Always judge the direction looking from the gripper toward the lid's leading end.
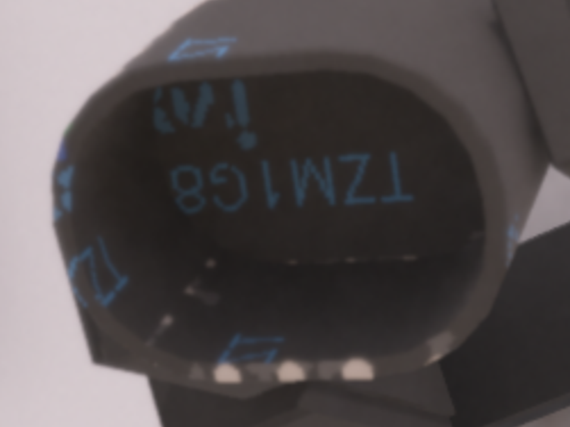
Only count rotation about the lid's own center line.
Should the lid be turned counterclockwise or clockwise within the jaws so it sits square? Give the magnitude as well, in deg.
20.5° clockwise
